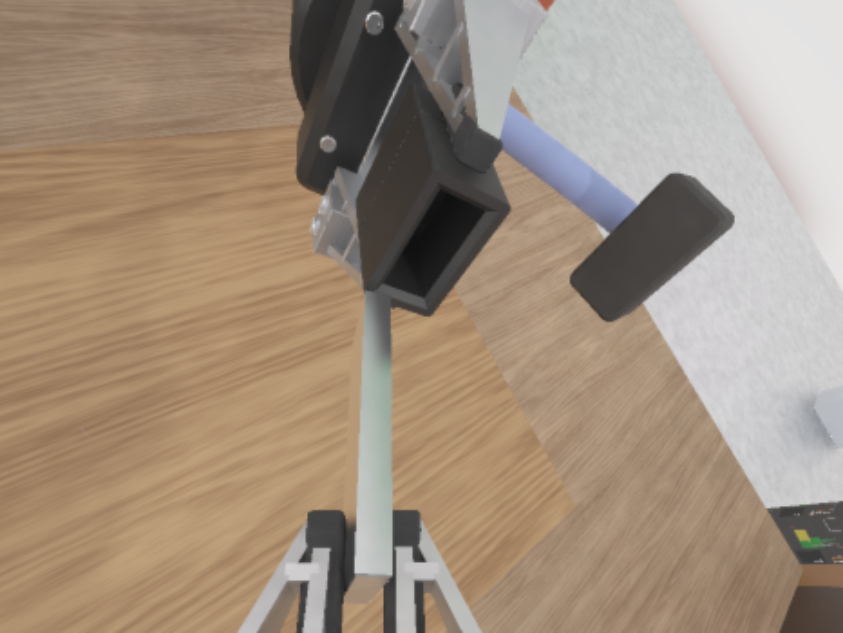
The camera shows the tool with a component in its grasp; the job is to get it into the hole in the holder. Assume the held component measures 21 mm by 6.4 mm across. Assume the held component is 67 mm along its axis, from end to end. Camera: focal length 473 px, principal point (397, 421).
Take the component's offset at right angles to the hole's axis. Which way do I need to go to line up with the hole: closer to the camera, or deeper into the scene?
Closer to the camera.

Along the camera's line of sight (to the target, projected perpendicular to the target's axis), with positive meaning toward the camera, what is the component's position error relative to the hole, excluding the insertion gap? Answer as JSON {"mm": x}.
{"mm": -17}

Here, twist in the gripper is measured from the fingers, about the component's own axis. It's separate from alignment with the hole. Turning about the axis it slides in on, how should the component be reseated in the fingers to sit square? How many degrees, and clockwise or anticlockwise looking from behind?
12 degrees anticlockwise

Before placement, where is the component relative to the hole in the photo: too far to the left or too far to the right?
It's too far to the left.

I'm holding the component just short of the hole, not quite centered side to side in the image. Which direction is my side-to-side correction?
Rightward.

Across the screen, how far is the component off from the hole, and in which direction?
17 mm to the left

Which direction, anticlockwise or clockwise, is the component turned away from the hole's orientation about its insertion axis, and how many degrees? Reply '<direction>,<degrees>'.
anticlockwise,15

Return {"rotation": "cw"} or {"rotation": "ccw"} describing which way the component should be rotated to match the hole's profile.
{"rotation": "cw"}

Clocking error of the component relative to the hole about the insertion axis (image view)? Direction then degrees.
CCW 15 deg

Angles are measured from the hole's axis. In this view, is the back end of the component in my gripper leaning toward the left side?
Yes

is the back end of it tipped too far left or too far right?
left
